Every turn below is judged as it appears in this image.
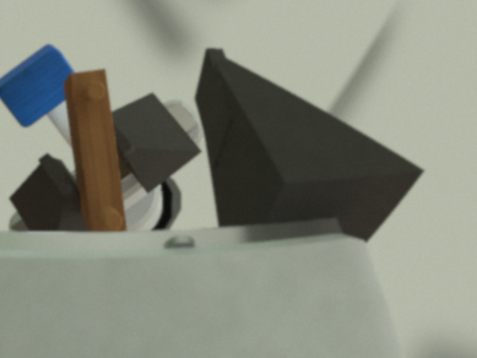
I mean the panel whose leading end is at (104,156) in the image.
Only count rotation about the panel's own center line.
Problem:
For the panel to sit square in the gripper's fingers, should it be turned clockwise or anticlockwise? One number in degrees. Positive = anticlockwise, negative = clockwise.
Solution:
29
